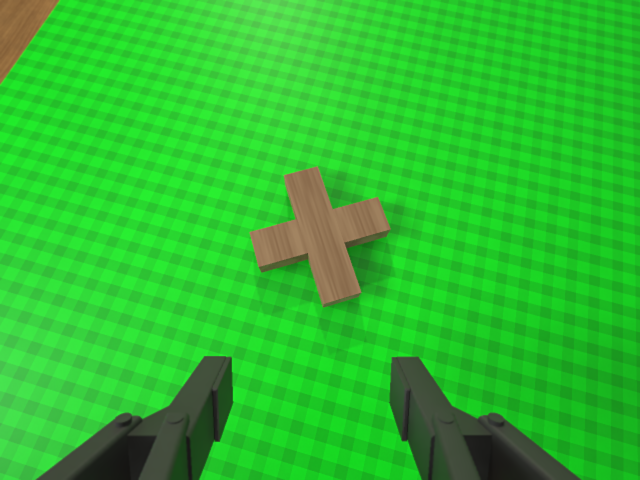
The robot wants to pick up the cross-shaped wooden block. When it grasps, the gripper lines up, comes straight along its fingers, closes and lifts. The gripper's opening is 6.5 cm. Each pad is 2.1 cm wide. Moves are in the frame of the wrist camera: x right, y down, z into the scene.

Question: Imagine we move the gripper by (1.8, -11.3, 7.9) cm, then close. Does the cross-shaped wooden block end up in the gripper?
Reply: No.

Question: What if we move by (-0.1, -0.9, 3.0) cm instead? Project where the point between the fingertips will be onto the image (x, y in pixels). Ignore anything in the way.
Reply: (311, 338)

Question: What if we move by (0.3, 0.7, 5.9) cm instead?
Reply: (319, 353)
